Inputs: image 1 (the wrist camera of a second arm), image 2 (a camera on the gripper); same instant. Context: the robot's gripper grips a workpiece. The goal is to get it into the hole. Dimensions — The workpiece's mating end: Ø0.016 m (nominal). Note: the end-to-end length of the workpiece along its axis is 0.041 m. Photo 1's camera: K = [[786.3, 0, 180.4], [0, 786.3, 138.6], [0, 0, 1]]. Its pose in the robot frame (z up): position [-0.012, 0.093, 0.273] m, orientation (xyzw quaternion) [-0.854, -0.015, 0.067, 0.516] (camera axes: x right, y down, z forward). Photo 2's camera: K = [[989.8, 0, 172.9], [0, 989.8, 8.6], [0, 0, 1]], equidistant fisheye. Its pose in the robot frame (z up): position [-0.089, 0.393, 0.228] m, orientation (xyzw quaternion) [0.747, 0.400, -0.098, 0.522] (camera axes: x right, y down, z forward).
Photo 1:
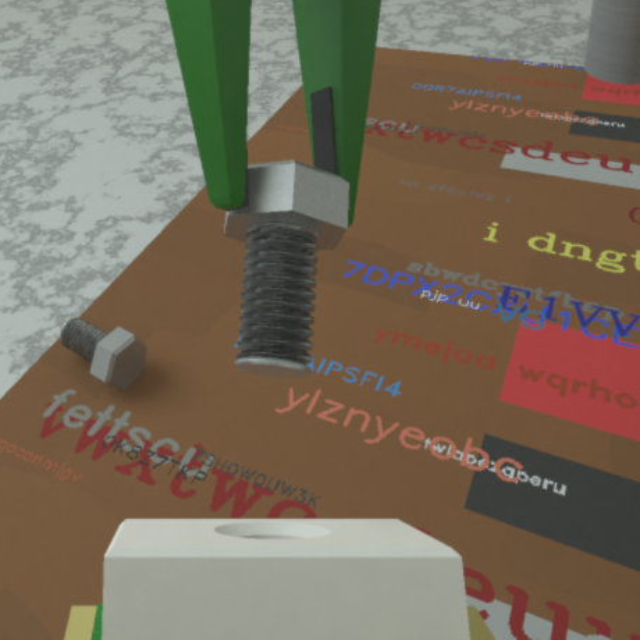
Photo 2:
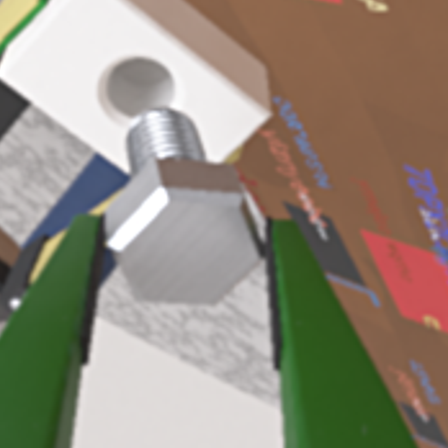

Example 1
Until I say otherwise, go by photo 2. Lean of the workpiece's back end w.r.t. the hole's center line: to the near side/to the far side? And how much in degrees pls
Near side, 1.1°
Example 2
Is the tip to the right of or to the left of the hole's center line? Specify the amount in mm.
Right, 5.7 mm
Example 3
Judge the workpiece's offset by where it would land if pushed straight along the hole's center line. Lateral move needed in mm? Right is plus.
-5.7 mm
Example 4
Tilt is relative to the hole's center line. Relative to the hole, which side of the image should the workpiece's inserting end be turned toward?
Right
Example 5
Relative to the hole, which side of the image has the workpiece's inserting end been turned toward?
Left
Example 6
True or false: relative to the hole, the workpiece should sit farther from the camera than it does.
True
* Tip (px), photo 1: (273, 371)
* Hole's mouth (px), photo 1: (271, 529)
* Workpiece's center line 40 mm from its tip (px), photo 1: (286, 186)
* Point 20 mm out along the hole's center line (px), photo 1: (267, 412)
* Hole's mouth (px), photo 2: (140, 92)
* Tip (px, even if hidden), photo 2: (161, 138)
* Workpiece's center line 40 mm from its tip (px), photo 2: (189, 252)
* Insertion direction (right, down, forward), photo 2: [0.03, -0.39, 0.92]
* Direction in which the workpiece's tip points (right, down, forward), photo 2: [-0.13, -0.38, 0.92]
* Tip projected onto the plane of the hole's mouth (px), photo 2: (166, 78)
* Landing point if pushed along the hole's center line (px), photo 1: (278, 524)
